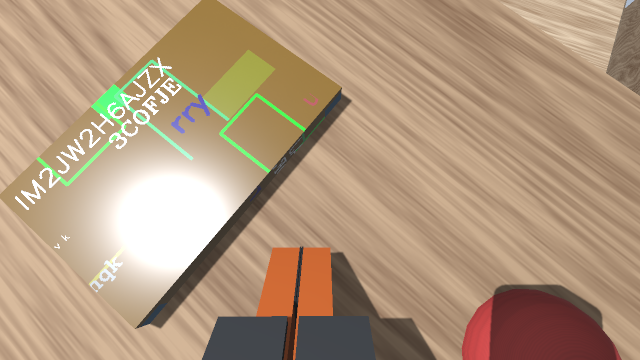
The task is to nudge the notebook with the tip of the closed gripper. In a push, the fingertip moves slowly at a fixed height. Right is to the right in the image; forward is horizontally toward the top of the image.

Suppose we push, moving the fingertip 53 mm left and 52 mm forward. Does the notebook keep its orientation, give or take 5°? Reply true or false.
true

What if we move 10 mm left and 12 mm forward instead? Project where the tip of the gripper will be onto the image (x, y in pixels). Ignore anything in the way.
[281, 236]
